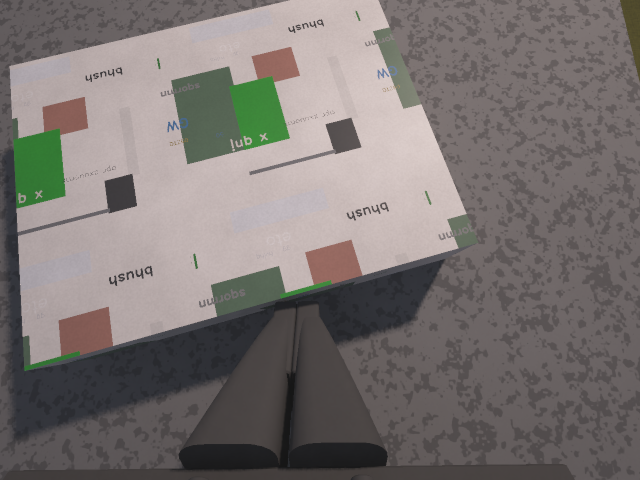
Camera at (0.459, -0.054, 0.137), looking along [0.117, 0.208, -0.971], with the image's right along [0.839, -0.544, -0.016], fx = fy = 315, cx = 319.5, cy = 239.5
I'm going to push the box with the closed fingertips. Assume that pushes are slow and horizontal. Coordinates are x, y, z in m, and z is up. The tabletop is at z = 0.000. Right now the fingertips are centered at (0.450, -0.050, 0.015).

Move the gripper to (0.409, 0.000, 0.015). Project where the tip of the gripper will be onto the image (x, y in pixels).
(144, 268)

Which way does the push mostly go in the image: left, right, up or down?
left

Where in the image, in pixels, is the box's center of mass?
(234, 165)

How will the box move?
It slides, and turns clockwise by about 20° (seen from above).
